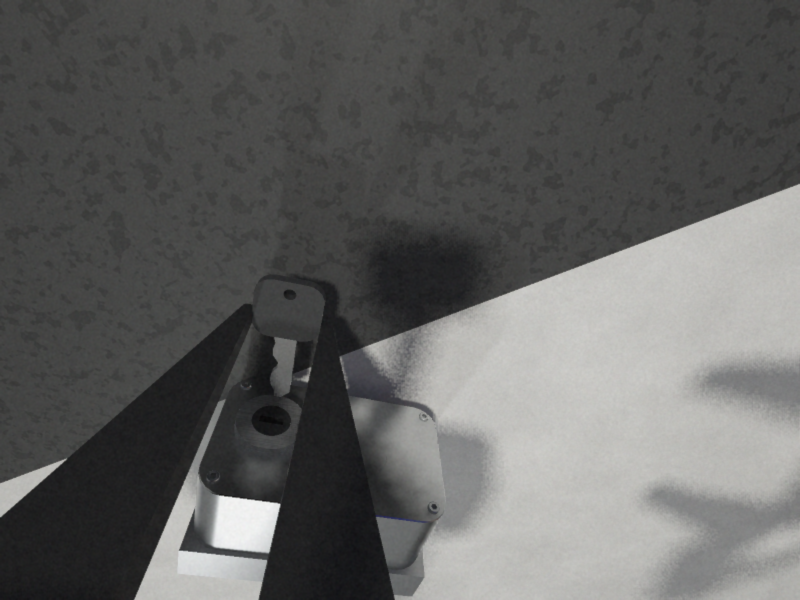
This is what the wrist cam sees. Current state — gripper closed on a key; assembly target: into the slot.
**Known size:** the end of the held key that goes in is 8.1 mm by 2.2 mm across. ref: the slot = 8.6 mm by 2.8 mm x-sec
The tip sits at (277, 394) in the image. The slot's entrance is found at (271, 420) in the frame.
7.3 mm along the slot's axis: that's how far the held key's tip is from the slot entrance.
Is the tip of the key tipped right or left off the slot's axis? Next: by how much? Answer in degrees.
right, 3°

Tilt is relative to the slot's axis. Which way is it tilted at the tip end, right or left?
right

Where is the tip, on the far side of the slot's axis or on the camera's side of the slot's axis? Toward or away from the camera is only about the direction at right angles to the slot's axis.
far side

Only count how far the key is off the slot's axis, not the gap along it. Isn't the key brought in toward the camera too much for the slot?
No

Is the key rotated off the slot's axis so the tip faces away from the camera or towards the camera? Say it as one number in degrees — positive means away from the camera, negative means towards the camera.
-1

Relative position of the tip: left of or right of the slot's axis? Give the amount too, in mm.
right, 0.4 mm

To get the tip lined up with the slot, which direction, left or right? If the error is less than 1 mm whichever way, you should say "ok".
ok

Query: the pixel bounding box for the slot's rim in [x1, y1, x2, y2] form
[258, 415, 284, 425]

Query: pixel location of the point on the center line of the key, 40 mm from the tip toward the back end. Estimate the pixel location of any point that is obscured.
(289, 306)

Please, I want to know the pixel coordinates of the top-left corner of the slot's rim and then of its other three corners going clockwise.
(260, 415), (284, 419), (282, 425), (258, 421)

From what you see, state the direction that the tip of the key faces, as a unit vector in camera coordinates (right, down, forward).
[-0.23, 0.83, 0.51]

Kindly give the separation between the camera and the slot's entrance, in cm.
17.5 cm

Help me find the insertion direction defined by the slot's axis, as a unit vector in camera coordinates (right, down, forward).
[-0.29, 0.81, 0.51]

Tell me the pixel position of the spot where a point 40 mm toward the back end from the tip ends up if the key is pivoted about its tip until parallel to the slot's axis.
(295, 308)

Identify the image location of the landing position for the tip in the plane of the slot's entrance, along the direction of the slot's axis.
(275, 407)
